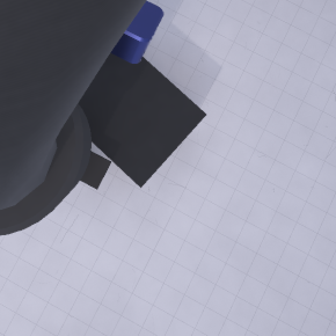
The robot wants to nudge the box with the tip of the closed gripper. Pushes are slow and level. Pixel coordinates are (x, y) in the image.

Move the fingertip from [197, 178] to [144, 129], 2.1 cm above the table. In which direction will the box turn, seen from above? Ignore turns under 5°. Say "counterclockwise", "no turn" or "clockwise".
no turn
